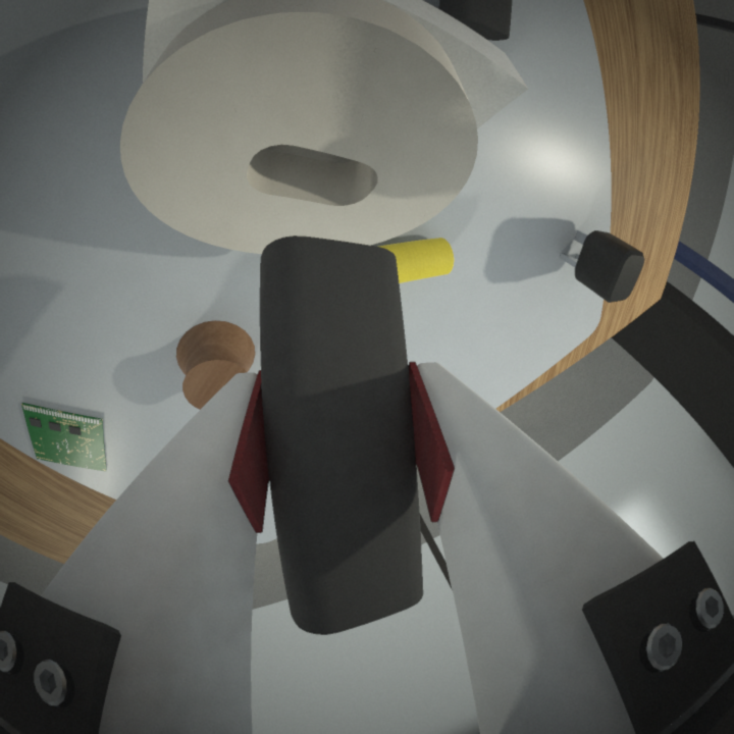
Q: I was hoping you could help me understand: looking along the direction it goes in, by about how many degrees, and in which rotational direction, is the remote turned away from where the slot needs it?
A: 2° counterclockwise
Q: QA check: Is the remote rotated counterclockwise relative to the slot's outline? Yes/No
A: Yes
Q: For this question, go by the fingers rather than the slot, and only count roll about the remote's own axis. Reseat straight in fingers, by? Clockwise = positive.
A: -23°
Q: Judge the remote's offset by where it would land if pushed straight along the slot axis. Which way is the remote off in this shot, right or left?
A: It's off to the right.
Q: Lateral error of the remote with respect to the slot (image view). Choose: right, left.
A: Right
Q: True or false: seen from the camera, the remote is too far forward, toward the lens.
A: False
